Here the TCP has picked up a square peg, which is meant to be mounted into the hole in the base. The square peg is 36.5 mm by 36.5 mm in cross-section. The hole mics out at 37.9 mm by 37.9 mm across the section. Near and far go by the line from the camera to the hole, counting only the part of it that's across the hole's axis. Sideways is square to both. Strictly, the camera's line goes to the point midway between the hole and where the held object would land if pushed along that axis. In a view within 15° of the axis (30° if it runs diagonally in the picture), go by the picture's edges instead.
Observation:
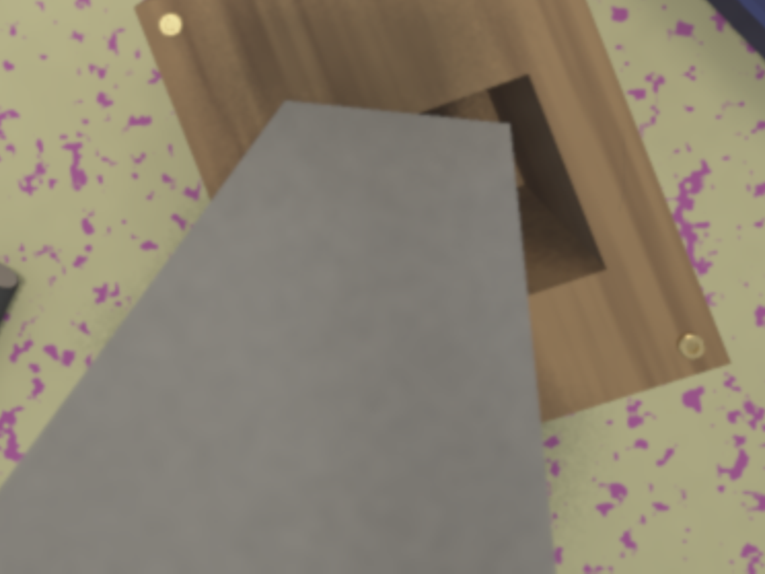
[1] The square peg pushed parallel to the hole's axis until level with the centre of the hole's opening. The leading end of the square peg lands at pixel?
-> (380, 192)
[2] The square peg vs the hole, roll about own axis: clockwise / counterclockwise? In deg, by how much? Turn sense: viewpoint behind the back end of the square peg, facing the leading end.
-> clockwise, 24 degrees
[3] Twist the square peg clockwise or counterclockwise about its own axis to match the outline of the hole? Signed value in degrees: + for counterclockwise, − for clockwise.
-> 24
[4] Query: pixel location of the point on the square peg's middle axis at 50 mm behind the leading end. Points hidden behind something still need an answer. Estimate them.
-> (351, 372)
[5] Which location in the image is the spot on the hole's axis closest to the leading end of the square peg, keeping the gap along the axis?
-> (482, 229)
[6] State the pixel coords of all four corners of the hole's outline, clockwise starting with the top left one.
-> (329, 145), (528, 73), (606, 269), (405, 336)
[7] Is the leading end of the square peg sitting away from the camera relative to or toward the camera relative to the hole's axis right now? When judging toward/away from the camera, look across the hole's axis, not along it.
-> toward
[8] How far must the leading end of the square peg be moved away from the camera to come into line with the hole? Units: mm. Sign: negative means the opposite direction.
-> 9.4
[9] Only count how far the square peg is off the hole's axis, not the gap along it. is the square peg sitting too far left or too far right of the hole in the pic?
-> too far left
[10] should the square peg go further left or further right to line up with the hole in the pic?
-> further right
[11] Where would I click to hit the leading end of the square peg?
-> (389, 213)
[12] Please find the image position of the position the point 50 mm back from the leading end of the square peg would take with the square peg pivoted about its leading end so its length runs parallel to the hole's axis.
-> (447, 350)
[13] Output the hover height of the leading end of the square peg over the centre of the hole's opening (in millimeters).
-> 12.2 mm
